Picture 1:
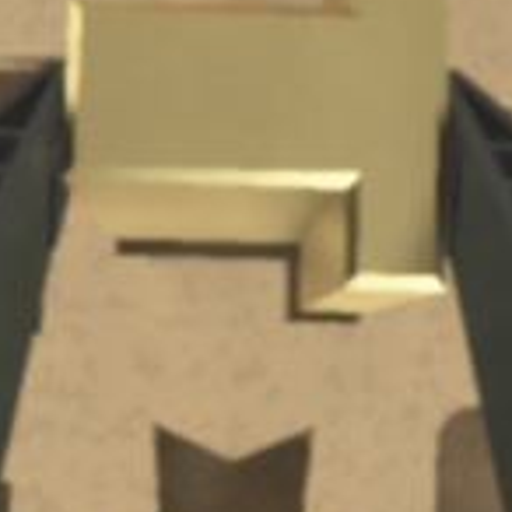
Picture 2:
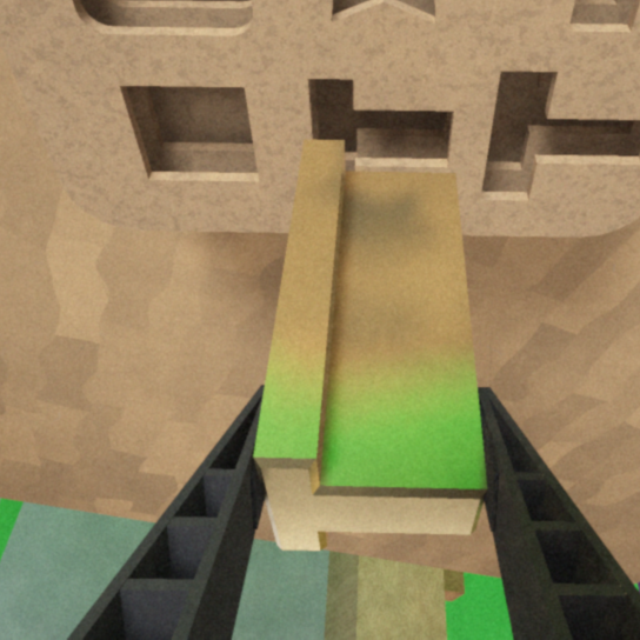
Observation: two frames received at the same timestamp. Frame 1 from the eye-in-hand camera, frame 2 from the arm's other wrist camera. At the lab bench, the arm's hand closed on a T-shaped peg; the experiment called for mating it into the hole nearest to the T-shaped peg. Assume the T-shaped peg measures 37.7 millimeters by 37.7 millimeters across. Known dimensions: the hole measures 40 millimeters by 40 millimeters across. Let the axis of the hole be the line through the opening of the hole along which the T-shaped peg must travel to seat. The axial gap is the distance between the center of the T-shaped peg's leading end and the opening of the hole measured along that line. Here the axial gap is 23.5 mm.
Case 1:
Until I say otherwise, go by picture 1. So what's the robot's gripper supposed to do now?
It's lined up and straight, so slide it straight in.
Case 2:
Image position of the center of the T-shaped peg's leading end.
x=241, y=180
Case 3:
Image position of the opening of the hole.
x=239, y=196
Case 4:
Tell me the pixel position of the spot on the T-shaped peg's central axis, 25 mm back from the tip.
x=244, y=161
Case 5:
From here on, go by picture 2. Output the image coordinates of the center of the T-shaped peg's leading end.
x=380, y=194
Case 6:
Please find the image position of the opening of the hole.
x=381, y=139
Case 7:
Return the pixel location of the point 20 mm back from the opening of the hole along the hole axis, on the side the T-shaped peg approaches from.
x=380, y=185
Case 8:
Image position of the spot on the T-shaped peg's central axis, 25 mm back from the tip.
x=379, y=266
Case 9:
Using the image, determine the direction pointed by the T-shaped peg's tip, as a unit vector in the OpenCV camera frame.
[0.02, -0.70, 0.71]
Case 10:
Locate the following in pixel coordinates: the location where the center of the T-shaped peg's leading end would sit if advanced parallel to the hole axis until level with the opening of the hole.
x=381, y=139
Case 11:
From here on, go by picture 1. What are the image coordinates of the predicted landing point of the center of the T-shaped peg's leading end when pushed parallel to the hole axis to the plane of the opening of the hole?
x=239, y=195
